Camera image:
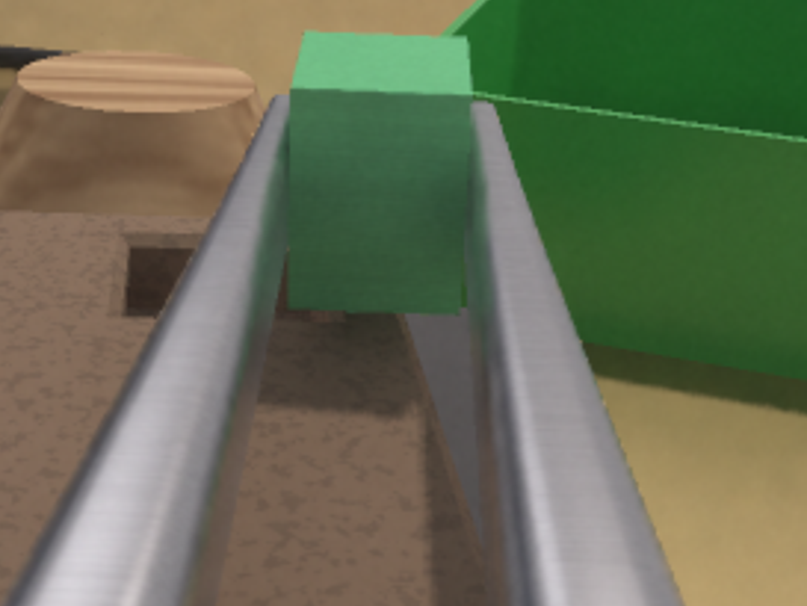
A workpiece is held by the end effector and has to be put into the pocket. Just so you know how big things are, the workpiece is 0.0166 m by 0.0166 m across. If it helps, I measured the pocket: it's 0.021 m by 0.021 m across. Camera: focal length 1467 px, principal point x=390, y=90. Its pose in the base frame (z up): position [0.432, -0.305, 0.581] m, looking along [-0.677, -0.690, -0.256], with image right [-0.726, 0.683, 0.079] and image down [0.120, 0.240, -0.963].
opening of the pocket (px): x=225, y=274
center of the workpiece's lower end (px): x=376, y=272
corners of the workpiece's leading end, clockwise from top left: x=301, y=233, x=456, y=239, x=459, y=316, x=287, y=309
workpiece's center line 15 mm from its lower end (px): x=381, y=135
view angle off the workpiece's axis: 62°
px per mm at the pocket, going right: 9.4
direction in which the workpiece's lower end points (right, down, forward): [-0.03, 0.94, 0.35]
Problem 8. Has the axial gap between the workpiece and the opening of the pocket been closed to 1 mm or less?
no
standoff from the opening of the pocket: 4.3 mm
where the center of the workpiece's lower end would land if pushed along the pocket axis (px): x=373, y=311
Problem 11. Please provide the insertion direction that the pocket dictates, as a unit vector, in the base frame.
[0.00, 0.00, -1.00]
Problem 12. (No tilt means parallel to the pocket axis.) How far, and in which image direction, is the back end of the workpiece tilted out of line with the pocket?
3° to the left
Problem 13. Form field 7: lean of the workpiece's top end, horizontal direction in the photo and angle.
Left, 3°
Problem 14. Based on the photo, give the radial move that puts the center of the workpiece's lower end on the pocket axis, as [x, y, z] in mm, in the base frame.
[6.8, -15.9, 0.0]
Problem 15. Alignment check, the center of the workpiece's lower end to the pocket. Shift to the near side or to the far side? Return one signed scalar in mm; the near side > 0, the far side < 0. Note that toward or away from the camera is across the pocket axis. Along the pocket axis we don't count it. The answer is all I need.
-7.5
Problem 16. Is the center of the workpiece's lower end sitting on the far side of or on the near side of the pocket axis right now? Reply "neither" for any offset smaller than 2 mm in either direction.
near side
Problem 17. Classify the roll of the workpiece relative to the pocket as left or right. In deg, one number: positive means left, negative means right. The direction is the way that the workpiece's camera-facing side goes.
8
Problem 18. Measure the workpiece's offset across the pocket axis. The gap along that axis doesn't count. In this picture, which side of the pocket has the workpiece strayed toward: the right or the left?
It has strayed toward the right.
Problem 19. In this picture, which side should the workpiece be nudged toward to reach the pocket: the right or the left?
It should be nudged toward the left.
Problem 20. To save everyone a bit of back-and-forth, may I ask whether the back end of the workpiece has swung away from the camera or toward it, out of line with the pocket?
Toward
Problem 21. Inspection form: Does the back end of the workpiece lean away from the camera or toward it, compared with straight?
The back end leans 5° toward the camera.
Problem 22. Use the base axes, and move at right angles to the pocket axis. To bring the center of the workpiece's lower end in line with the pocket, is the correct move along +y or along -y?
-y
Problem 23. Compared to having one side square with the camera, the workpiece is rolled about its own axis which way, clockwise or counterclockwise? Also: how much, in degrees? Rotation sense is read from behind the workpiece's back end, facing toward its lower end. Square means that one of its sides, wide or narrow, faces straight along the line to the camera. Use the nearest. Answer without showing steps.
1° clockwise
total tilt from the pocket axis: 6°
